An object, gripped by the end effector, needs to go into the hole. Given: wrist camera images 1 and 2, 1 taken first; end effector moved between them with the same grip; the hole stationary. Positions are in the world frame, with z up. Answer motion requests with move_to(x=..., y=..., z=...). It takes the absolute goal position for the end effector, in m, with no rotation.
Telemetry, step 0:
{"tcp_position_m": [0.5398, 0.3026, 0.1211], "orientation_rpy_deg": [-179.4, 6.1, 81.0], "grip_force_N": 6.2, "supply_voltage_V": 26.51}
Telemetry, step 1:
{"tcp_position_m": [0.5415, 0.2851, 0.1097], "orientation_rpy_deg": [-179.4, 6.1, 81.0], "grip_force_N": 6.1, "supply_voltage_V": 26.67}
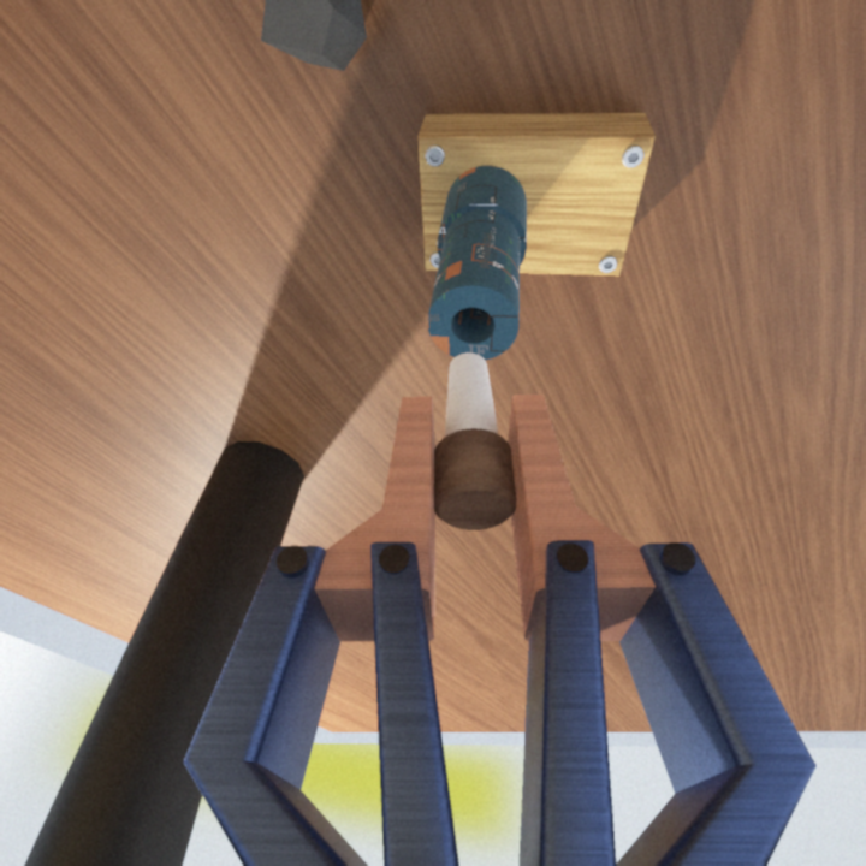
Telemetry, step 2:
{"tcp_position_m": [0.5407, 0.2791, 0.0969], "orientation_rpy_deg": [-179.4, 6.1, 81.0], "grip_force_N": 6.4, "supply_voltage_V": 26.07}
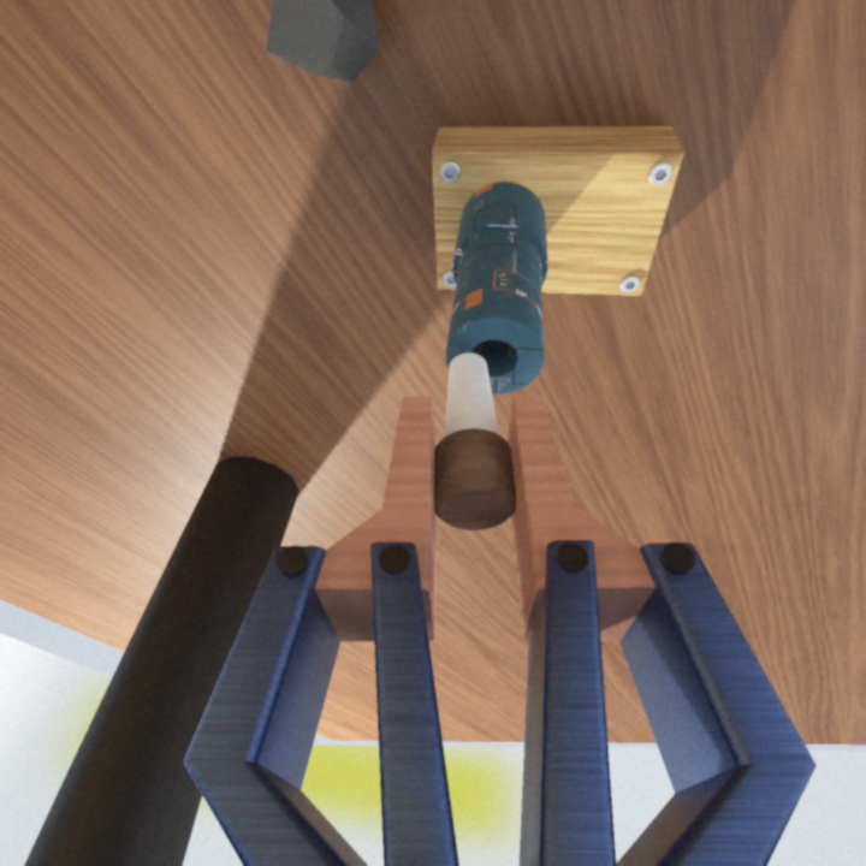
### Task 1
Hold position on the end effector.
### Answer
move_to(x=0.5407, y=0.2791, z=0.0969)
